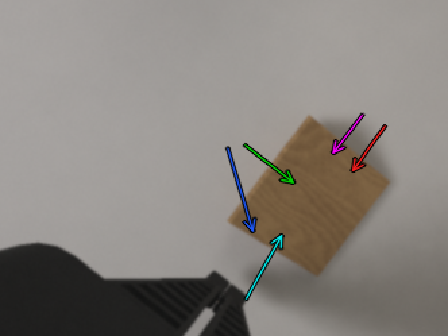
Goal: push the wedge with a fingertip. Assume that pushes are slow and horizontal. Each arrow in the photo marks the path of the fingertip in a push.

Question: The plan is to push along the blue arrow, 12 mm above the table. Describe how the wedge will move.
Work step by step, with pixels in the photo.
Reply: The push goes from [227, 148] to [252, 230].
In the photo, it goes mostly down.
The center of mass is at [303, 190].
The push's line passes left of the center of mass.
Pushing down, left of the center of mass, turns it counterclockwise.
Answer: It slides, and turns counterclockwise by about 30° (seen from above).
